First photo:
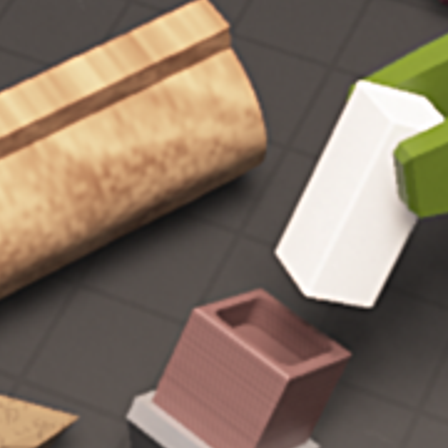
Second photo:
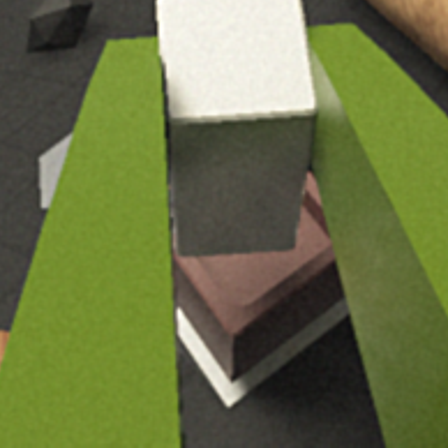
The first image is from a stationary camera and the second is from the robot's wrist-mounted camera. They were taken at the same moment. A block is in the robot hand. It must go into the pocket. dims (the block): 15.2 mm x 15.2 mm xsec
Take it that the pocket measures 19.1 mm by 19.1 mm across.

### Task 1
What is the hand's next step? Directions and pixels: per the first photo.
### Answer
Twist the block 31° anticlockwise, as seen from its back end. Shift the block 4.1 mm to the left. Then guide it straight in.
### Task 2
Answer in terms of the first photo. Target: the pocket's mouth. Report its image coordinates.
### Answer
(274, 330)
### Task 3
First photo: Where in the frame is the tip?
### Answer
(322, 280)
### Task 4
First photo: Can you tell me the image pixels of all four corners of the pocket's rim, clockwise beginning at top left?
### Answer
(210, 312), (263, 295), (337, 349), (286, 368)
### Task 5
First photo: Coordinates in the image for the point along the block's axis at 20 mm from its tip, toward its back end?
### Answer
(367, 190)
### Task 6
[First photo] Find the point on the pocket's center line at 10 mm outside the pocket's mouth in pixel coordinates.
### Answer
(295, 287)
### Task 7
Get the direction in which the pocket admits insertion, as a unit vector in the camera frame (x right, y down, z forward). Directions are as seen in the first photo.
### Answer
[-0.40, 0.83, 0.38]
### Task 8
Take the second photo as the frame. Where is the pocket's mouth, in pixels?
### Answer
(248, 218)
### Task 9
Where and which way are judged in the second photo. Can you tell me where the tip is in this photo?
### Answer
(229, 197)
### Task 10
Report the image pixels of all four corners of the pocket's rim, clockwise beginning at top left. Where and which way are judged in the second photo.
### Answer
(155, 203), (259, 133), (344, 234), (236, 314)
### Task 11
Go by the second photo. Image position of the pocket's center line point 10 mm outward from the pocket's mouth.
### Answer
(250, 189)
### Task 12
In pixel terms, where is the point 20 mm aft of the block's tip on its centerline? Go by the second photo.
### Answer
(232, 127)
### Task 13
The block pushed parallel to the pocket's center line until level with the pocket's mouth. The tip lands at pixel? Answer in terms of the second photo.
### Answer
(229, 239)
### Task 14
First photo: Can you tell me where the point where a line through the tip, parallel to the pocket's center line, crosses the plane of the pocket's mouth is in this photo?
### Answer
(292, 341)
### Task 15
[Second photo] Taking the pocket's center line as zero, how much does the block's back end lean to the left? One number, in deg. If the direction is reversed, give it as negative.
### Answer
0
